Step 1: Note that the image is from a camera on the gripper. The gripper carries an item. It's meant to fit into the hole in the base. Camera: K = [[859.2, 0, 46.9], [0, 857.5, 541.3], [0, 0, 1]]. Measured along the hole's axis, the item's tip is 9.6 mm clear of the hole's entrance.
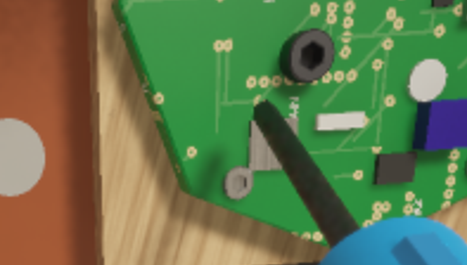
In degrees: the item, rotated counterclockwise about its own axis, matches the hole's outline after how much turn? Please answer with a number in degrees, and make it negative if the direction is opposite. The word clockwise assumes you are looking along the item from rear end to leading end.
3
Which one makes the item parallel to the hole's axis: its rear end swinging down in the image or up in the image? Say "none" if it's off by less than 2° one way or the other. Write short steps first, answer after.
Leading end at (263, 111)
50 mm back along its center line: (331, 216)
If it were straight, that would be at (377, 119)
The difference has a component of 98.0 px down in the image
At about 8.15 px/mm, that's 98.0 / 8.15 = 12.0 mm
Its rear end leans asin(12.0 / 50) = 14° that way, so its leading end points up in the image
So: up
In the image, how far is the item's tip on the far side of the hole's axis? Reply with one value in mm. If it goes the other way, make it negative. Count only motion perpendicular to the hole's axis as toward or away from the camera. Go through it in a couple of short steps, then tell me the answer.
Leading end at (263, 111), hole at (312, 55)
Gap along the axis ≈ 9.6 mm
Pushed straight in, it lands at (248, 110)
Its miss has a component of 58.9 px toward the camera
Scale that way ≈ 5.18 px/mm
Offset = 58.9 / 5.18 = 11.4 mm
So: -11.4
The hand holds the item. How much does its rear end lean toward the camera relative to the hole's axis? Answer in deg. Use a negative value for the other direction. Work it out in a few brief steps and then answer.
Leading end at (263, 111)
50 mm back along its center line: (331, 216)
If it were straight, that would be at (377, 119)
The difference has a component of 28.1 px toward the camera
At about 7.28 px/mm, that's 28.1 / 7.28 = 3.9 mm
Its rear end leans asin(3.9 / 50) = 4° that way, so its leading end points away from the camera
So: 4
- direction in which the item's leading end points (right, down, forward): [0.00, -0.67, 0.75]
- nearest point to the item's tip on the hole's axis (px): (331, 53)
